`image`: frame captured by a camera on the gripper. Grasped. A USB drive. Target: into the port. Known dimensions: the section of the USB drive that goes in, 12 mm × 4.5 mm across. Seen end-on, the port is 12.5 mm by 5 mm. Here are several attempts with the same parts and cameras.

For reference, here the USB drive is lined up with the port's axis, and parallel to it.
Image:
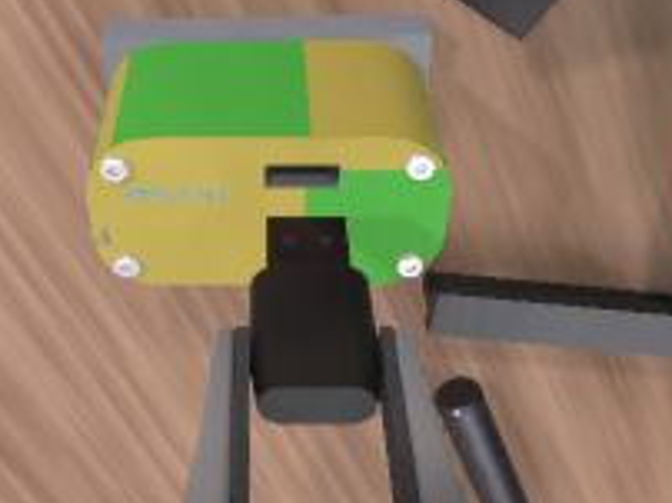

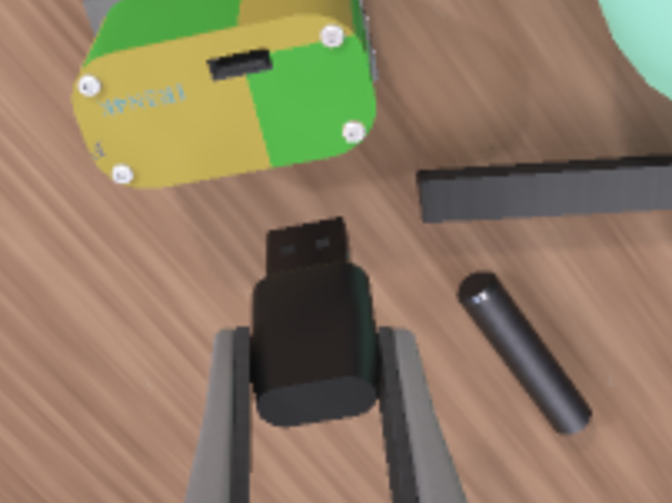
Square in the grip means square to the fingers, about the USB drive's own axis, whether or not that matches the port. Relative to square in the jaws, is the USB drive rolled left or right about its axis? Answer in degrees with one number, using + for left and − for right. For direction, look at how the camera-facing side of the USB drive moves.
+14
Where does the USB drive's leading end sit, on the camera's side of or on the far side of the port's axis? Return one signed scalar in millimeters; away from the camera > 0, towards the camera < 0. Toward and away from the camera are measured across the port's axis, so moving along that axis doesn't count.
+4.6
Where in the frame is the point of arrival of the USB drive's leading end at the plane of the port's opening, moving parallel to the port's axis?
(306, 88)

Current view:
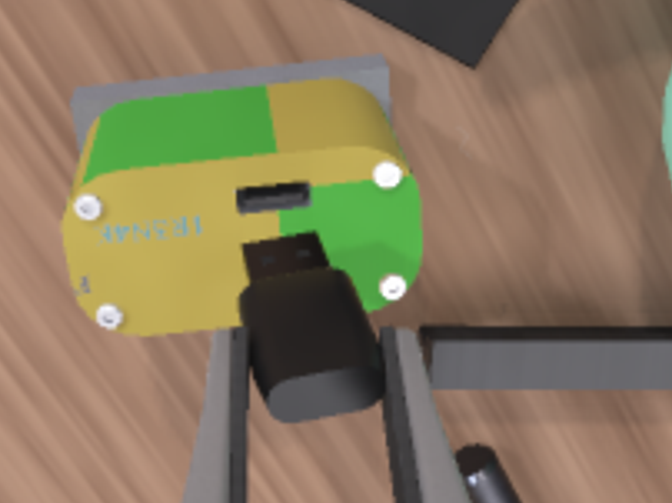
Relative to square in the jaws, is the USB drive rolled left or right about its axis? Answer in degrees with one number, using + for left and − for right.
+6
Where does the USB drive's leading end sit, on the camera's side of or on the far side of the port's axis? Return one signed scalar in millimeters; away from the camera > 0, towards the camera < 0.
+2.3
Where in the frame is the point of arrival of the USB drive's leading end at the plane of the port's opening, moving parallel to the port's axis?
(275, 209)

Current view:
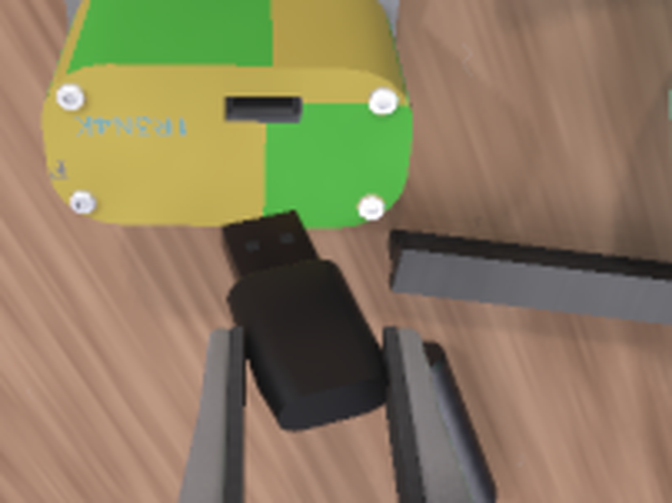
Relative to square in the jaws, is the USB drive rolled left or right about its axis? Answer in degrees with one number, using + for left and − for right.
0
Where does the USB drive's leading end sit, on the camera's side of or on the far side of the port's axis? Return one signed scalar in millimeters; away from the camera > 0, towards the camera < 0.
+10.5
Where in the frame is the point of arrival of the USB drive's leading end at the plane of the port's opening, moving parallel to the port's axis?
(258, 161)

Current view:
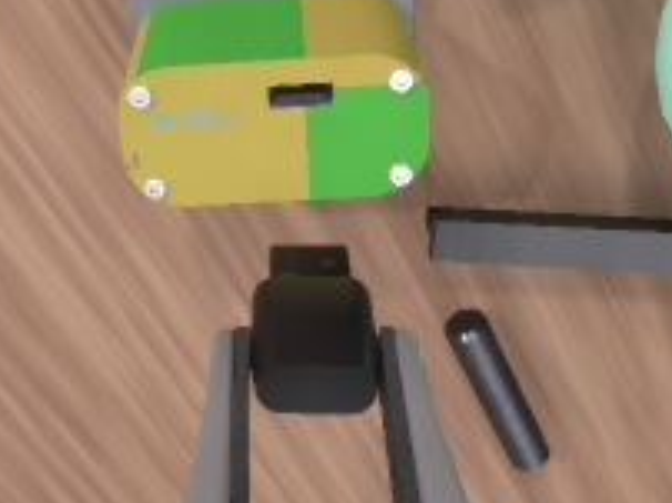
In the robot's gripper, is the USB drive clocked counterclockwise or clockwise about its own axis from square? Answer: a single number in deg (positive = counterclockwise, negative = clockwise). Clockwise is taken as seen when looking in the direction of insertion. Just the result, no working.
0
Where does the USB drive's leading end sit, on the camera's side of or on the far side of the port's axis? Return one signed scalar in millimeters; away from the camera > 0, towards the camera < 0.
+5.3
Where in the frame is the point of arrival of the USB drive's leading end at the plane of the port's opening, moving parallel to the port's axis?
(300, 118)

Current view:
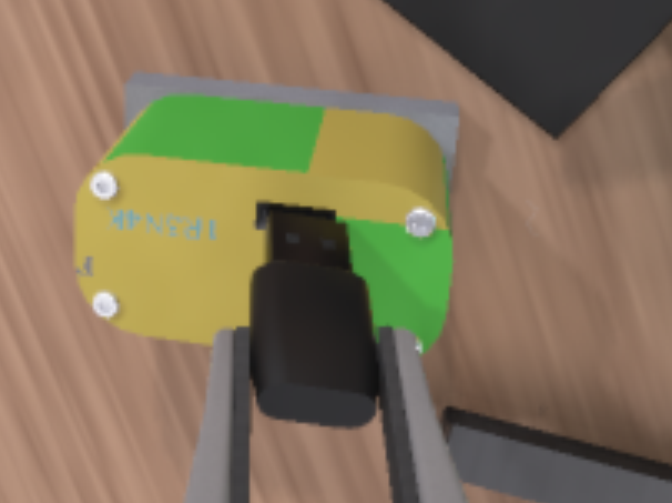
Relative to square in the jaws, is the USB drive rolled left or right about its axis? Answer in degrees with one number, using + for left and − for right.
-12
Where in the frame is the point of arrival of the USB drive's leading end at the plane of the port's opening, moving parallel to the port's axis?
(306, 221)

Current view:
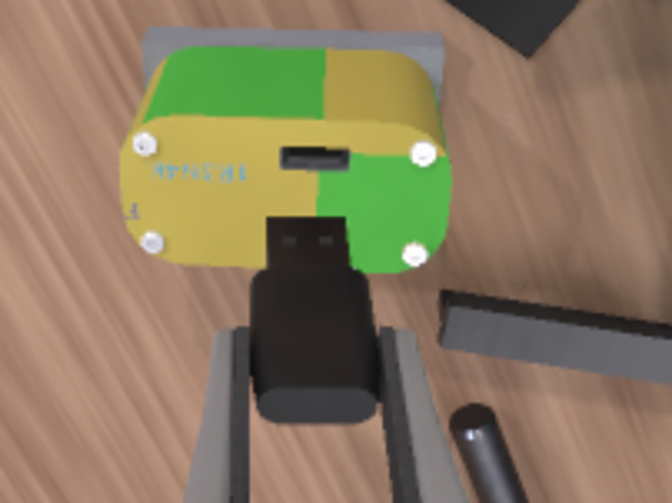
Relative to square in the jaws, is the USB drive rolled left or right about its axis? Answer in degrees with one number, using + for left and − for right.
0
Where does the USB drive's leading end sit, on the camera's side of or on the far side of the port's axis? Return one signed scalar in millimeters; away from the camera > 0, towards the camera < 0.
-3.4
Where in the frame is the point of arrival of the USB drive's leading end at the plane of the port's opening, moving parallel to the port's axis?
(310, 142)

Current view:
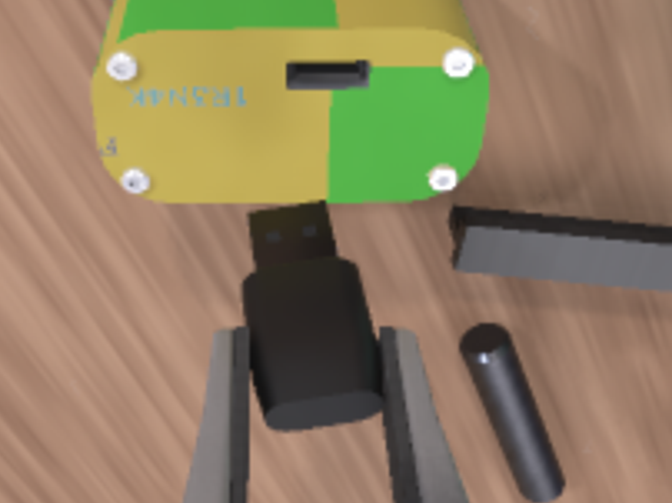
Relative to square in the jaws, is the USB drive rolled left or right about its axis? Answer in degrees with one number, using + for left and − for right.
+6
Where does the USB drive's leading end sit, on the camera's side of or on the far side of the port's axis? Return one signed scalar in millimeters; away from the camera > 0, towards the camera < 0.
+17.4
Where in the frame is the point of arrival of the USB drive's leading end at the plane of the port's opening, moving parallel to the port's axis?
(285, 169)
